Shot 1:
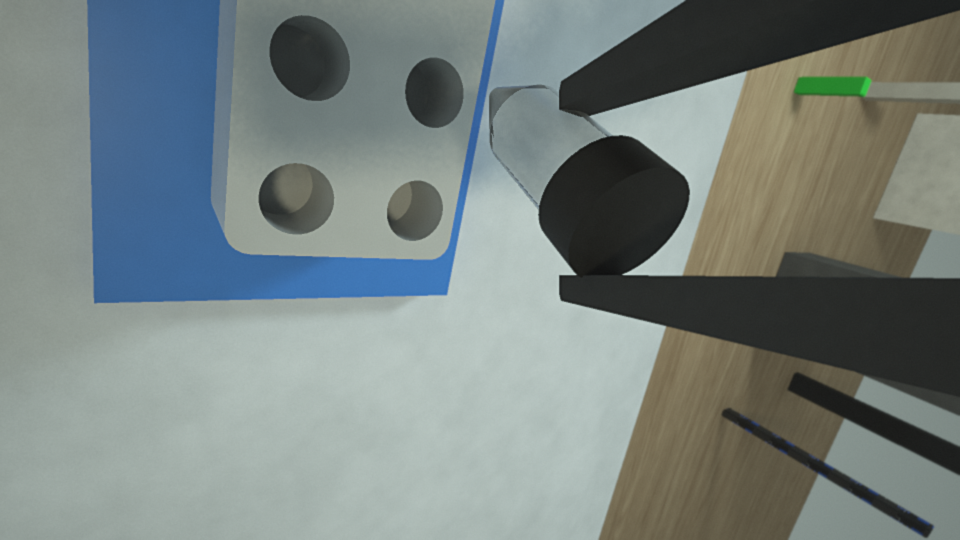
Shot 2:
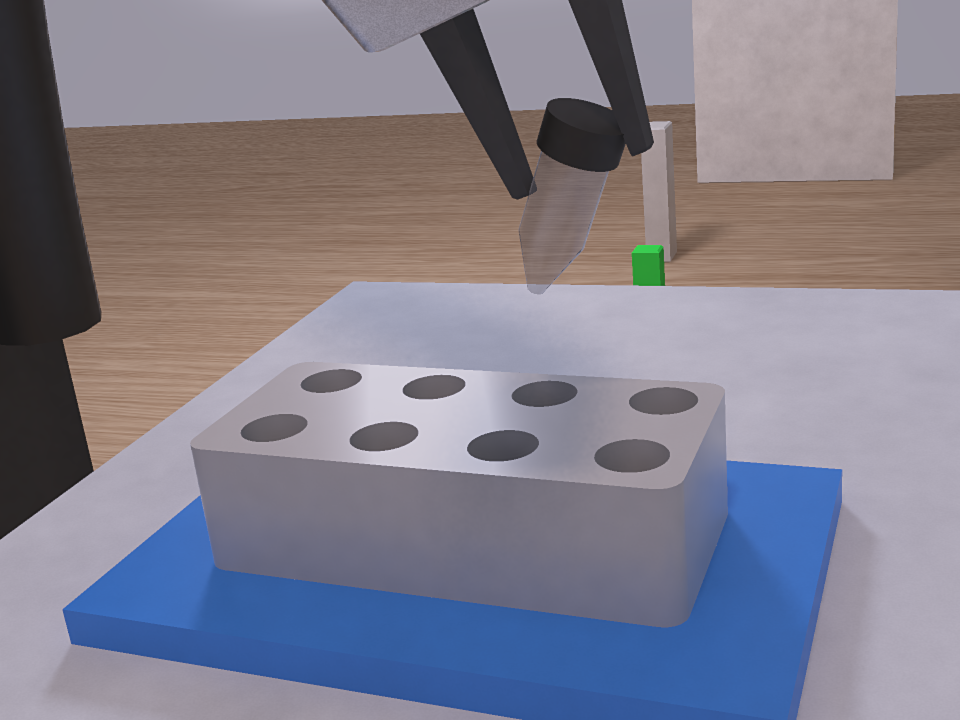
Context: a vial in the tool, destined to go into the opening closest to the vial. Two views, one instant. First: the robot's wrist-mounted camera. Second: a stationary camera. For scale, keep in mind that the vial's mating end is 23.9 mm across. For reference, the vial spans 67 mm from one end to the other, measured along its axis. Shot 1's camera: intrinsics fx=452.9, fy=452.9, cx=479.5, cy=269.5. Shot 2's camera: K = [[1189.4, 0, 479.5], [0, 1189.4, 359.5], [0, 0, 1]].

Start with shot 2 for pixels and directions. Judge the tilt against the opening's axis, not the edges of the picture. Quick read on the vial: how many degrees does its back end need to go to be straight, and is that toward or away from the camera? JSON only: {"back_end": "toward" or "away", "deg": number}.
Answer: {"back_end": "away", "deg": 12}
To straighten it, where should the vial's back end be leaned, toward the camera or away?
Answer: It should be leaned away from the camera.
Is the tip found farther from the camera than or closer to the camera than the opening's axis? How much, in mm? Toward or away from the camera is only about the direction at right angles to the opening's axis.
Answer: 0 mm
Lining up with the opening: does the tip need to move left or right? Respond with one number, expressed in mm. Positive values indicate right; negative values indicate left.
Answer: 0
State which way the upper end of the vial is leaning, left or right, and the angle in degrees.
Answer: Right, 19 degrees
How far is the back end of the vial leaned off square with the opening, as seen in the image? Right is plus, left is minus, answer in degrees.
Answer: 19°
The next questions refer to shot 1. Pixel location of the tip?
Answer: x=497, y=96
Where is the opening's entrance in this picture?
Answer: x=435, y=93
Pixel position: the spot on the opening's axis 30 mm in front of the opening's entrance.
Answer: x=479, y=96
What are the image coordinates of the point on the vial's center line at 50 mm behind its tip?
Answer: x=585, y=184
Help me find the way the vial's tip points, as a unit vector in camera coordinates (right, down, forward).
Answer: [-0.38, -0.66, 0.65]
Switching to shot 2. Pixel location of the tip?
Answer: x=535, y=290
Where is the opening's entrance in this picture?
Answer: x=544, y=393
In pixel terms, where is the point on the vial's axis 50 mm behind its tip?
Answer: x=574, y=163
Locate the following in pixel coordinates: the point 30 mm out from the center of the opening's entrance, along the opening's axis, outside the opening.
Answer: x=538, y=317
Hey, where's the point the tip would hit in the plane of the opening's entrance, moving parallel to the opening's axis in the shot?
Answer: x=544, y=393
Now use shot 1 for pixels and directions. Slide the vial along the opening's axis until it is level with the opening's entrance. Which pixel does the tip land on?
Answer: x=435, y=93
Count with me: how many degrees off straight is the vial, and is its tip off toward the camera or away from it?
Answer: 8 degrees, away from the camera.
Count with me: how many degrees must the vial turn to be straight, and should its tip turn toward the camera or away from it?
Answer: 8 degrees, toward the camera.
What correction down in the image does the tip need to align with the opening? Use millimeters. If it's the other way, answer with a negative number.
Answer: 0
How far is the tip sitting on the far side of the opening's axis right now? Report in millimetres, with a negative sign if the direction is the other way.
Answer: 0
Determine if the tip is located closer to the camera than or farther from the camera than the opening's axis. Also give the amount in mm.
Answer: 0 mm
